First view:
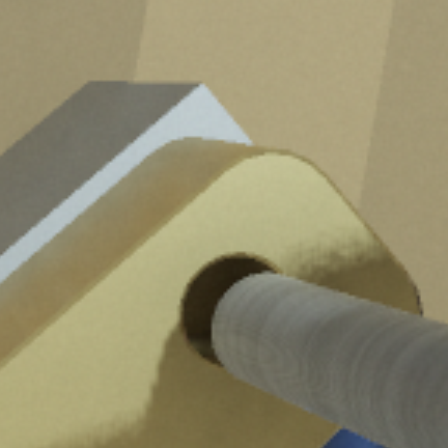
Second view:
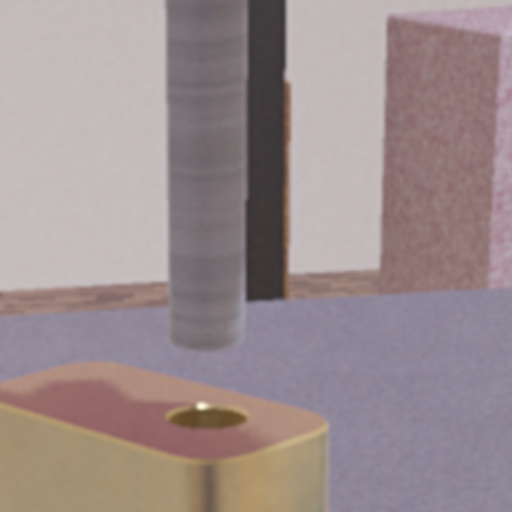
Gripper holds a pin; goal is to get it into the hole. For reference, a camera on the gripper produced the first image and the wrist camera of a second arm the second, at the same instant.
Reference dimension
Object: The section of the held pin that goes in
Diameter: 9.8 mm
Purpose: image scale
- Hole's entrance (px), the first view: (238, 313)
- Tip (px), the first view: (264, 328)
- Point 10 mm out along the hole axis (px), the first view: (262, 325)
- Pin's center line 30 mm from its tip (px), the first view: (396, 378)
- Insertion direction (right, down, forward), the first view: [-0.32, 0.04, 0.95]
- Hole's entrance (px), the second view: (207, 416)
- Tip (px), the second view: (206, 337)
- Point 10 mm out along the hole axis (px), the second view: (207, 343)
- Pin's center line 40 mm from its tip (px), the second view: (206, 27)
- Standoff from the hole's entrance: 10.8 mm
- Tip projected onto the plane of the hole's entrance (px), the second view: (206, 416)
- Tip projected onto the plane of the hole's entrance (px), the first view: (238, 314)

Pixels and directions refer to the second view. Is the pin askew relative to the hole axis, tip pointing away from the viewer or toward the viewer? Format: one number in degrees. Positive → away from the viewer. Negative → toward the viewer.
6

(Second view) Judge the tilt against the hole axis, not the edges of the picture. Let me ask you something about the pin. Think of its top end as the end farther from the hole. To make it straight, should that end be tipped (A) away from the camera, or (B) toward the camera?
A
